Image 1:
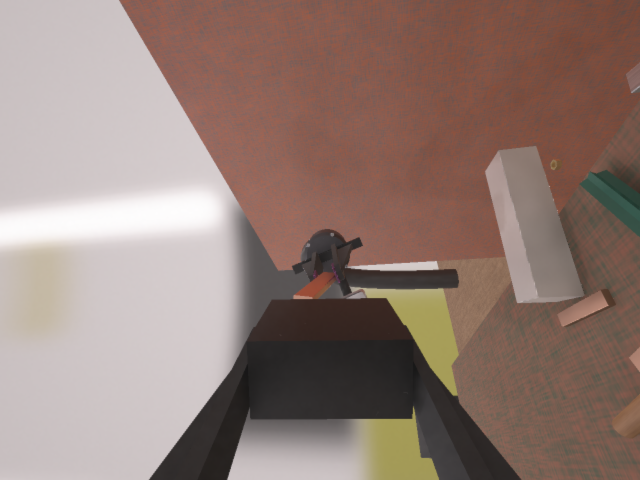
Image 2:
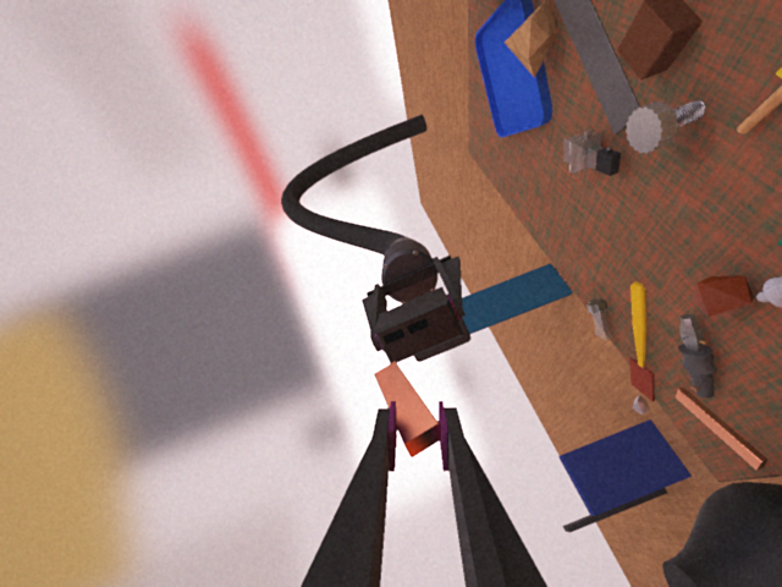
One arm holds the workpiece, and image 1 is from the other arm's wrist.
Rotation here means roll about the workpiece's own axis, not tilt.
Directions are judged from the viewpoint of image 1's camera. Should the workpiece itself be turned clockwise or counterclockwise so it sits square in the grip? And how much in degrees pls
counterclockwise, 25 degrees
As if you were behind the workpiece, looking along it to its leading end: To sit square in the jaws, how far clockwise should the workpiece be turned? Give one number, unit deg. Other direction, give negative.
25
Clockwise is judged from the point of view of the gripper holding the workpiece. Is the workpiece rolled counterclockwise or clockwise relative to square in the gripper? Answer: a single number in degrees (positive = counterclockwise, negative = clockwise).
25
